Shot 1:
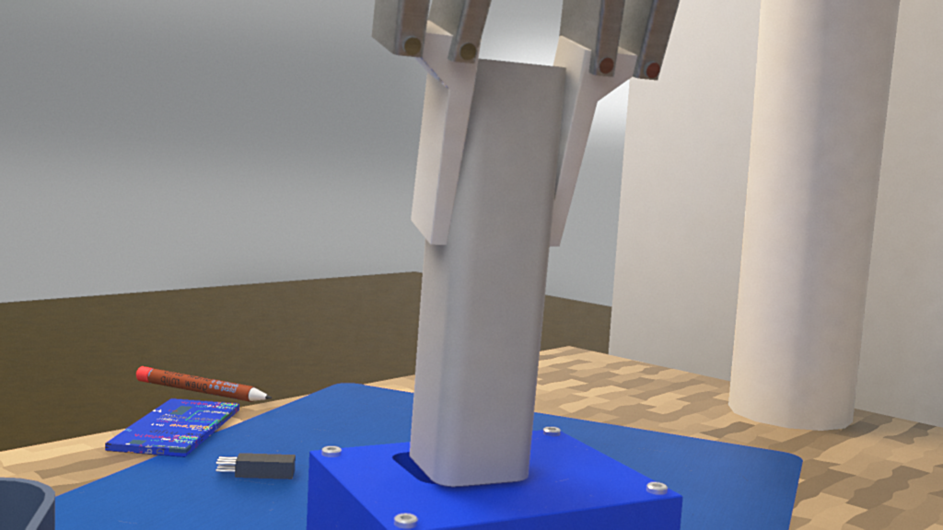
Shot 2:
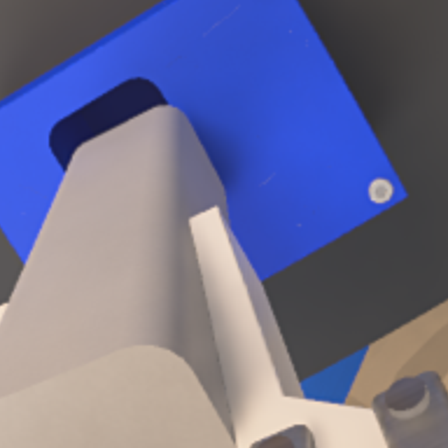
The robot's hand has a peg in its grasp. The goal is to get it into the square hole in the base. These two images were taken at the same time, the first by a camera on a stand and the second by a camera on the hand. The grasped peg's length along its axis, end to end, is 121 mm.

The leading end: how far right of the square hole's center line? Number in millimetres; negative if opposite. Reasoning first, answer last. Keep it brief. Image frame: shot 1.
Leading end at (468, 464), square hole at (450, 464)
Gap along the axis ≈ 2.5 mm
Pushed straight in, it lands at (467, 472)
Its miss has a component of 17.5 px right
Scale that way ≈ 3.23 px/mm
Offset = 17.5 / 3.23 = 5.4 mm
Answer: 5.4

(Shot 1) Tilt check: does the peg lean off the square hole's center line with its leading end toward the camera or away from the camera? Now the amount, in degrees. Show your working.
If it were straight, the peg would be seen about 72° from end-on
It's seen about 69° from end-on
Its rear end leans 72 - 69 = 3° toward the camera, so its leading end points away from the camera
Answer: Away, 3 deg

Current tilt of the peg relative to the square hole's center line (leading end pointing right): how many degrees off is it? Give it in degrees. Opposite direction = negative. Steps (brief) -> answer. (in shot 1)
Leading end at (468, 464)
50 mm back along its center line: (481, 304)
If it were straight, that would be at (477, 303)
The difference has a component of 3.6 px right
At about 3.34 px/mm, that's 3.6 / 3.34 = 1.1 mm
Its rear end leans asin(1.1 / 50) = 1° that way, so its leading end points left
Answer: -1

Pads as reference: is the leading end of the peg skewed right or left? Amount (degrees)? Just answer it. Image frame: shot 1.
0 deg

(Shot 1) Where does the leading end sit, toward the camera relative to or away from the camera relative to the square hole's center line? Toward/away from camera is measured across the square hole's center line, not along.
Toward

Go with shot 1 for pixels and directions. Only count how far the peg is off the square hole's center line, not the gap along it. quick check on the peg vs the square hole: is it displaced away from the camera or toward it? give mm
toward the camera, 6.3 mm

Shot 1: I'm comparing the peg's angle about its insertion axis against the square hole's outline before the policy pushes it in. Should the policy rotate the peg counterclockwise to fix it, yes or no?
Yes.

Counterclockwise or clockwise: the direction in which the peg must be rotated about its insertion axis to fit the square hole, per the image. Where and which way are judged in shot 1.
counterclockwise
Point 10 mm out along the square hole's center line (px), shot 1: (452, 433)
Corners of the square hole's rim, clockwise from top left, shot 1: (386, 454), (472, 445), (517, 475), (425, 486)
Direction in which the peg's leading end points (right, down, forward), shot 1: [-0.08, 0.98, 0.16]
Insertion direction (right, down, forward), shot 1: [-0.06, 0.99, 0.12]
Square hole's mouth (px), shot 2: (125, 154)
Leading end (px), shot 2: (148, 180)
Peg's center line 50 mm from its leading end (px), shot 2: (139, 258)
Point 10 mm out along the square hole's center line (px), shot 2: (121, 163)
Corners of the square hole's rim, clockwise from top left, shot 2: (39, 132), (146, 67), (212, 175), (105, 236)
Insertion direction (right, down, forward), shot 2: [0.15, -0.12, 0.98]
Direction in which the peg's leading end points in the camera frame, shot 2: [0.12, -0.16, 0.98]
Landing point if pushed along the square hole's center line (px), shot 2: (149, 177)
